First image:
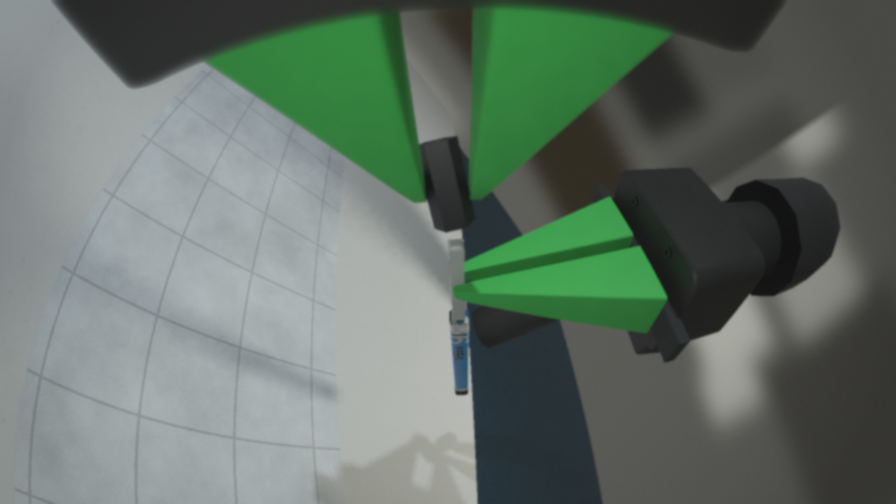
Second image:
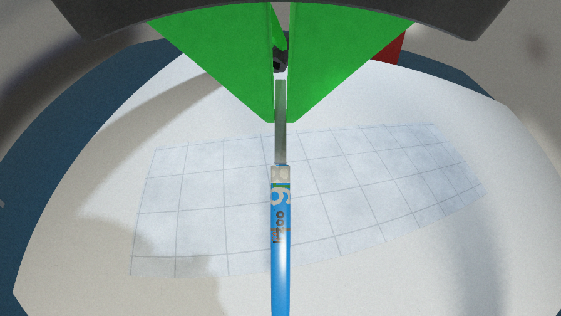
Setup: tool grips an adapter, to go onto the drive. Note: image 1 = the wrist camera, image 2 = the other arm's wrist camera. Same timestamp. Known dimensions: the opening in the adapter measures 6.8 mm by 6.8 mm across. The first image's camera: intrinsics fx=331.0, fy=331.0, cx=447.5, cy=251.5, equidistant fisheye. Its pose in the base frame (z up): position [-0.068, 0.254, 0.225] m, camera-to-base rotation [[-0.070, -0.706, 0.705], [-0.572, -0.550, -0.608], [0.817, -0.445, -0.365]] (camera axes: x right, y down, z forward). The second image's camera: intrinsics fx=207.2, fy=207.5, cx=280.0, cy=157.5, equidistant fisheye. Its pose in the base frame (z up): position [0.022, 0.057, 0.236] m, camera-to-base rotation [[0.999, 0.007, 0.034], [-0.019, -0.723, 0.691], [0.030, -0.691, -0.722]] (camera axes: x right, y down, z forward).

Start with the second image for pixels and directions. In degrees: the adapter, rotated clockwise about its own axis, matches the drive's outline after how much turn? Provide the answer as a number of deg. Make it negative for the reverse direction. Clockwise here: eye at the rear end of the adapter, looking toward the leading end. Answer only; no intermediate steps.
4

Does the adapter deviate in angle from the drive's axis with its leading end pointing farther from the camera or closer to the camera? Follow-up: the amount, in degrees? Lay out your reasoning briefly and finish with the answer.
Leading end at (274, 65)
20 mm back along its center line: (285, 47)
If it were straight, that would be at (275, 43)
The difference has a component of 3.0 px farther from the camera
At about 0.94 px/mm, that's 3.0 / 0.94 = 3.2 mm
Its rear end leans asin(3.2 / 20) = 9° that way, so its leading end points closer to the camera
So: closer, 9 degrees

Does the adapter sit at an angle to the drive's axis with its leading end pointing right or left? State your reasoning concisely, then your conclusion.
Leading end at (274, 65)
20 mm back along its center line: (285, 47)
If it were straight, that would be at (275, 43)
The difference has a component of 10.5 px right
At about 1.45 px/mm, that's 10.5 / 1.45 = 7.2 mm
Its rear end leans asin(7.2 / 20) = 21° that way, so its leading end points left
So: left

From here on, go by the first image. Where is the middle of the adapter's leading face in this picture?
(455, 224)

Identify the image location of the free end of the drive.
(455, 242)

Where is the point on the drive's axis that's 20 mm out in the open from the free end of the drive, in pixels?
(453, 201)

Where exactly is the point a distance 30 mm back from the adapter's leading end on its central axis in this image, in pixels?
(435, 143)

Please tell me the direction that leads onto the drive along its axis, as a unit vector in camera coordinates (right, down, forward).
[0.05, 0.70, 0.71]

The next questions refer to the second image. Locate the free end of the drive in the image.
(280, 81)

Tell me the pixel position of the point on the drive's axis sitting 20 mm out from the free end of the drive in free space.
(280, 56)

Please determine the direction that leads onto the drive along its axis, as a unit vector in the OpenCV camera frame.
[0.00, 0.98, -0.20]

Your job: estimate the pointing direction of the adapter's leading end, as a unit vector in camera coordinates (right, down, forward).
[-0.36, 0.87, -0.35]

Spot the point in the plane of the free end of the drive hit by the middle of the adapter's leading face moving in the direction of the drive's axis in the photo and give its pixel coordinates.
(274, 81)

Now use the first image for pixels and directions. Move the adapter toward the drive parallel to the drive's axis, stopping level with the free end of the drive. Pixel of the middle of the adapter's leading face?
(456, 248)
